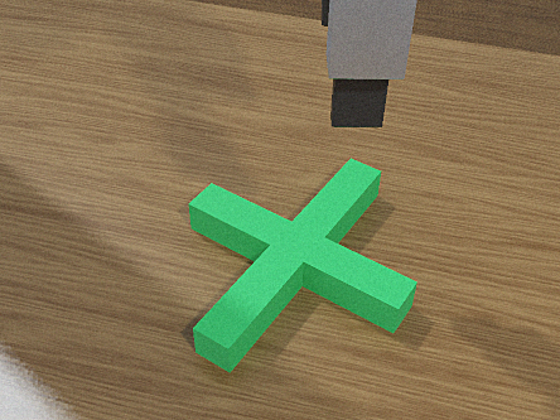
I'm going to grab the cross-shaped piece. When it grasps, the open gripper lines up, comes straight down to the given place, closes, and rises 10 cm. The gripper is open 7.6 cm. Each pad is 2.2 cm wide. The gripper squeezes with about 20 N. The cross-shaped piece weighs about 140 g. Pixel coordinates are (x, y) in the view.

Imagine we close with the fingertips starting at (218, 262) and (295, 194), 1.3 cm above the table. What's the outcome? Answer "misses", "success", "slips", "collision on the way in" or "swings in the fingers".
success
